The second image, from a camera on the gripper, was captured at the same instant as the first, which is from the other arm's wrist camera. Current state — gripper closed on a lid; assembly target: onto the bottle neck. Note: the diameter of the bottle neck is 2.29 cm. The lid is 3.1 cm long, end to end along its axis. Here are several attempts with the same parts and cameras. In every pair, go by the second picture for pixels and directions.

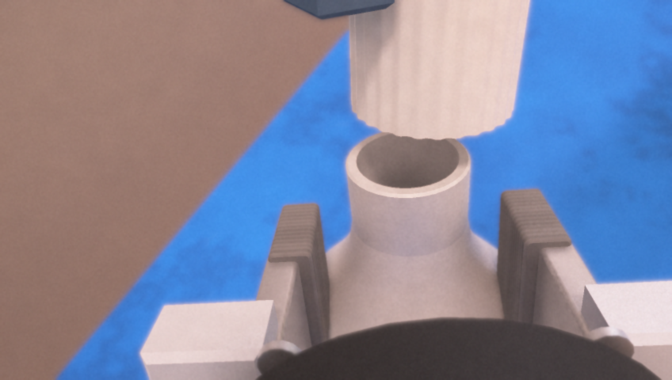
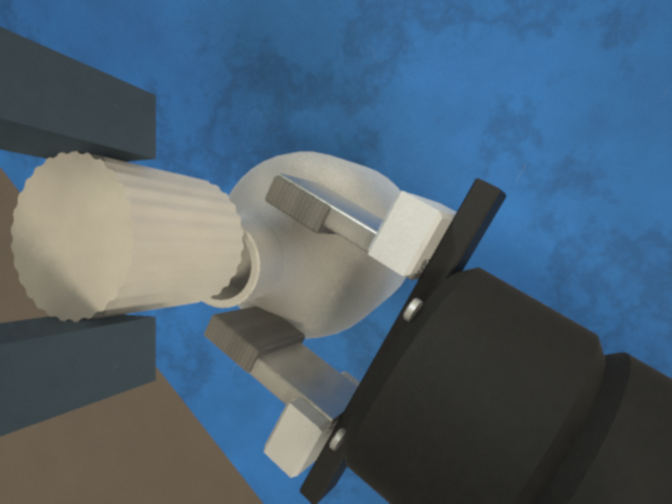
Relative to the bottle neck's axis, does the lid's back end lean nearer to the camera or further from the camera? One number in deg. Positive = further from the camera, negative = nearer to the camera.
1
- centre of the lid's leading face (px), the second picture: (190, 240)

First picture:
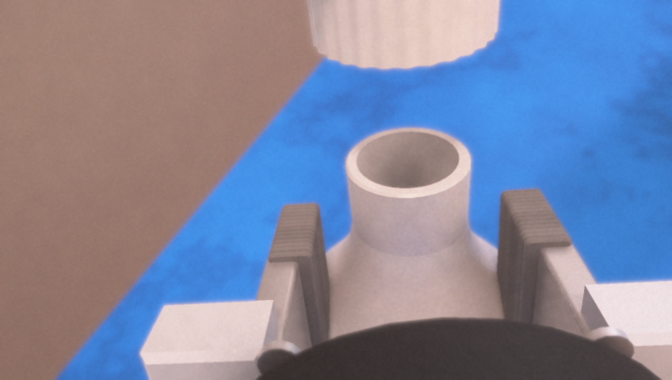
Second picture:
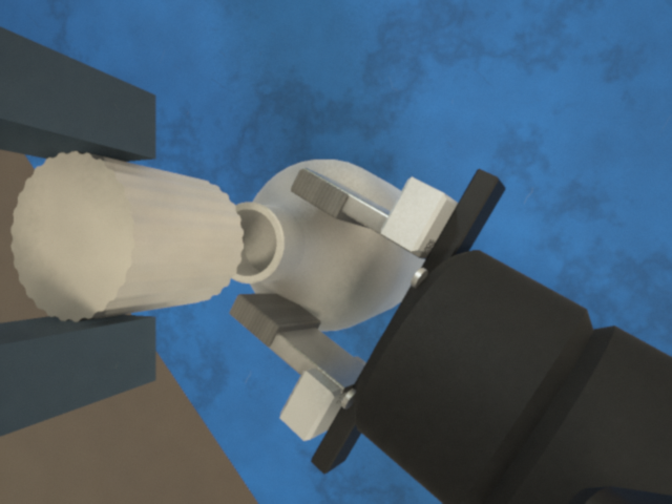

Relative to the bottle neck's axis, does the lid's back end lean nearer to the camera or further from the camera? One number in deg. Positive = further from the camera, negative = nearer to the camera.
0
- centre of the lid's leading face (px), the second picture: (190, 240)

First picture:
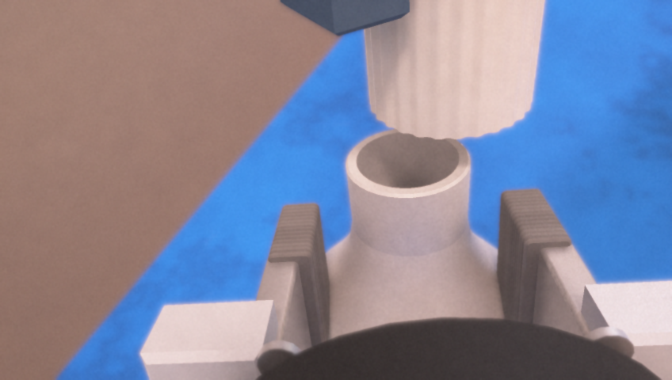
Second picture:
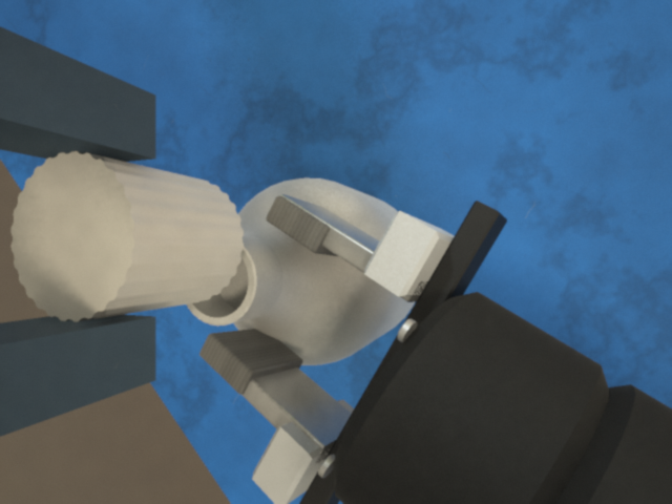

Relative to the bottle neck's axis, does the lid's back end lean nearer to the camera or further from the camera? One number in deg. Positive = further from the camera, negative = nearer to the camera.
0
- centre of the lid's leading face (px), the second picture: (190, 240)

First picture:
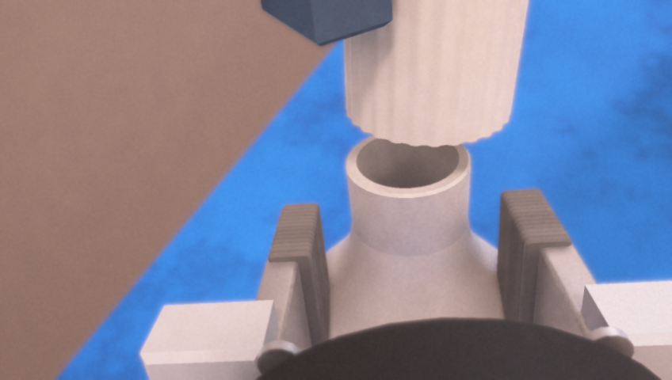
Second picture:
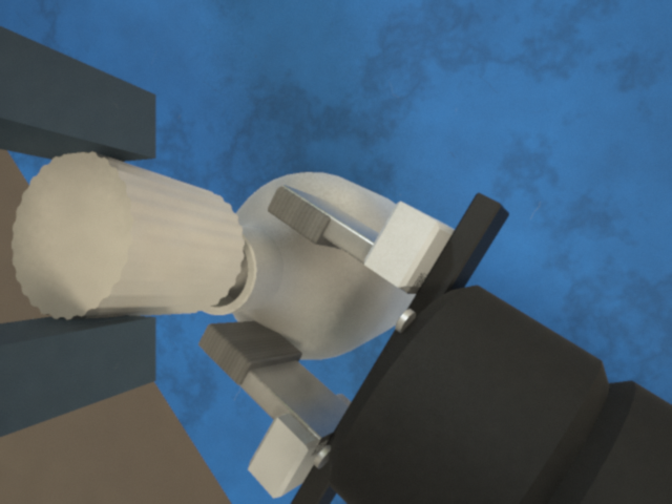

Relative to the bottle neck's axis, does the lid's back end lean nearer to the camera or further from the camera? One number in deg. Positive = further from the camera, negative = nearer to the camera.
0
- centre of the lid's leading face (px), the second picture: (191, 250)

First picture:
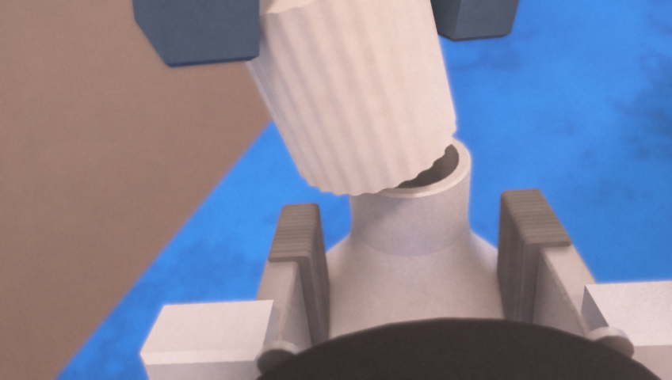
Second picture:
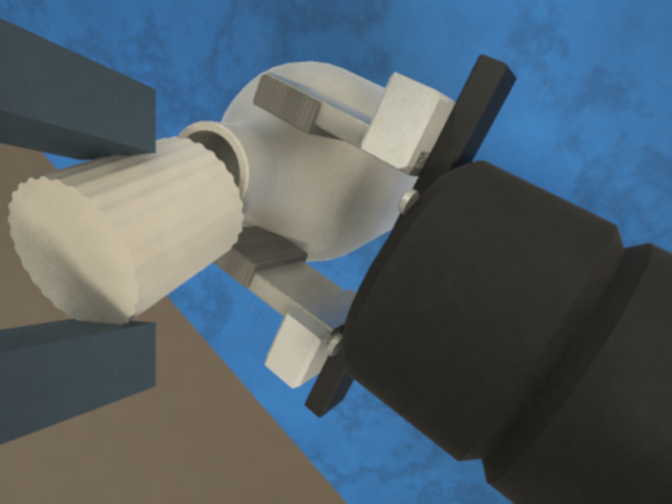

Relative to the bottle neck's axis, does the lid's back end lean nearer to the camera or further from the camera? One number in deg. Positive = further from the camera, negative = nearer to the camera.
2
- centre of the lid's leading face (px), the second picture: (189, 200)
